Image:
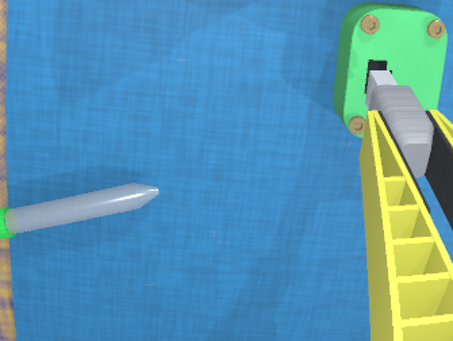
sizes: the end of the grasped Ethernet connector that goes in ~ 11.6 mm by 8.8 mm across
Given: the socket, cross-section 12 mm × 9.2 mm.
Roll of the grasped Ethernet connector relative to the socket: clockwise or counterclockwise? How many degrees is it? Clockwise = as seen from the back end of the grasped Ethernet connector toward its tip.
3° counterclockwise
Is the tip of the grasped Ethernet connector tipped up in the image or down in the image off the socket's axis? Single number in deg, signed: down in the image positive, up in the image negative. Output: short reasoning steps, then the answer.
Tip at [376, 85]
30 mm back along its center line: [401, 136]
If it were straight, that would be at [408, 116]
The difference has a component of 20.6 px down in the image
At about 3.39 px/mm, that's 20.6 / 3.39 = 6.1 mm
Its back end leans asin(6.1 / 30) = 12° that way, so its tip points up in the image
=> -12
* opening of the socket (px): [375, 77]
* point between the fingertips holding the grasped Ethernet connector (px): [398, 133]
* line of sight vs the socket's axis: 24°
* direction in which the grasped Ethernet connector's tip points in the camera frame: [0.04, -0.45, 0.89]
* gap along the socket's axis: 8.2 mm
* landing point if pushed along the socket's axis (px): [369, 79]
